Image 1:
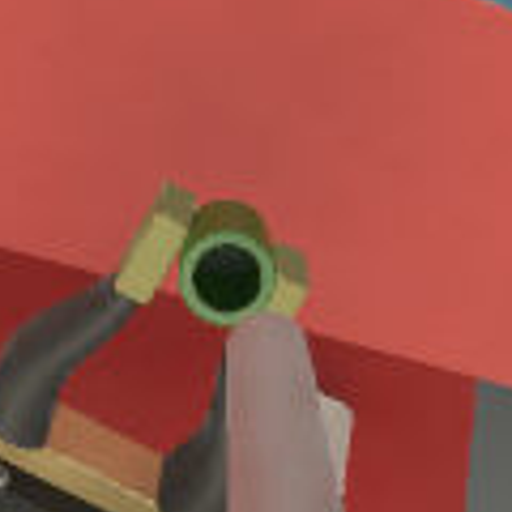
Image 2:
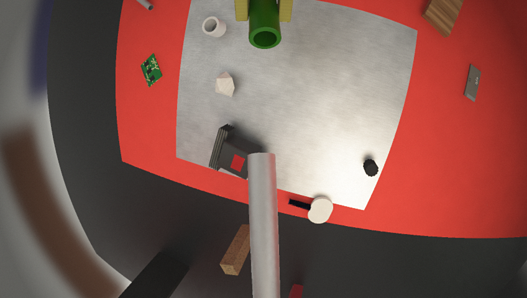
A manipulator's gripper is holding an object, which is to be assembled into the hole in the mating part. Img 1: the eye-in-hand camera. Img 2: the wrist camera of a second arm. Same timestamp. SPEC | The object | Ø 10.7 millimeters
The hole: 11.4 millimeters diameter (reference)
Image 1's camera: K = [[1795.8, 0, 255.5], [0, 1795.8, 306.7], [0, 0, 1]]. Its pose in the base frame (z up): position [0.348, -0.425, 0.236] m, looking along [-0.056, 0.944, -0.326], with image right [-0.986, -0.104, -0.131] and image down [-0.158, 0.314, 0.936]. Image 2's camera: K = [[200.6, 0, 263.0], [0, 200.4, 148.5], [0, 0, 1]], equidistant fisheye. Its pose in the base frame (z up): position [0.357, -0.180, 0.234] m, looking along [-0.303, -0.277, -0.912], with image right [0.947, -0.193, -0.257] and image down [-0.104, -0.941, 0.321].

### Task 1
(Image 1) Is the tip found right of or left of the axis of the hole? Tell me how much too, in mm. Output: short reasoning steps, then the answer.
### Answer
Tip at (266, 351), hole at (227, 278)
Gap along the axis ≈ 56.0 mm
Pushed straight in, it lands at (256, 270)
Its miss has a component of 29.2 px right
Scale that way ≈ 6.24 px/mm
Offset = 29.2 / 6.24 = 4.7 mm
Answer: Right, 4.7 mm

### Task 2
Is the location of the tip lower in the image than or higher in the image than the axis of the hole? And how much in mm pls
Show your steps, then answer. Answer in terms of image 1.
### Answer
Tip at (266, 351), hole at (227, 278)
Gap along the axis ≈ 56.0 mm
Pushed straight in, it lands at (256, 270)
Its miss has a component of 7.7 px up in the image
Scale that way ≈ 6.13 px/mm
Offset = 7.7 / 6.13 = 1.3 mm
Answer: Higher, 1.3 mm
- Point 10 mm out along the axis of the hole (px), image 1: (227, 290)
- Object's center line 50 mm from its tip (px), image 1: (280, 464)
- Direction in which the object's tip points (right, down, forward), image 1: [-0.02, -0.21, 0.98]
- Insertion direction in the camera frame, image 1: [-0.02, -0.21, 0.98]
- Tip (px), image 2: (261, 155)
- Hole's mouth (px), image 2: (265, 39)
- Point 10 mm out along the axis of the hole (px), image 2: (266, 54)
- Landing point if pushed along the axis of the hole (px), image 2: (257, 43)
